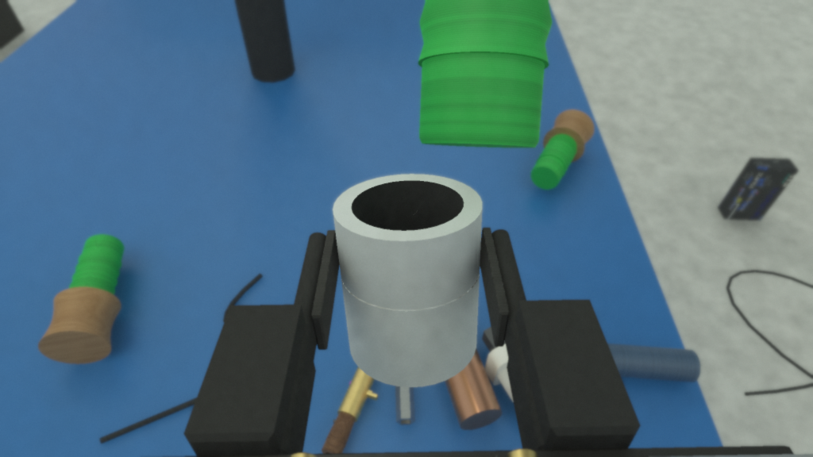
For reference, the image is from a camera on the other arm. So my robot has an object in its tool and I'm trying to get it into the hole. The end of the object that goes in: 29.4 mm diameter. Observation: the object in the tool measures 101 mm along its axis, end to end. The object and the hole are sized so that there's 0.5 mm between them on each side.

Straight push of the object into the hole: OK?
Not yet. Tilt the object's back end 2.9° to the left and 21.1° nearer to the camera, pivoting on its tip. Shift the object 18 mm to the left and 1 mm further from the camera. Then guide it straight in.
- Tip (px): (477, 145)
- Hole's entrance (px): (407, 203)
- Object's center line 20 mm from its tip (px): (482, 62)
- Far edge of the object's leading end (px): (473, 146)
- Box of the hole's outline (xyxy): [351, 180, 463, 230]
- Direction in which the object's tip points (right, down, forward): [-0.04, 0.99, 0.14]
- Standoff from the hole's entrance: 17 mm
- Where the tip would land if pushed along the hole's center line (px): (475, 205)
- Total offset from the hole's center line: 18 mm
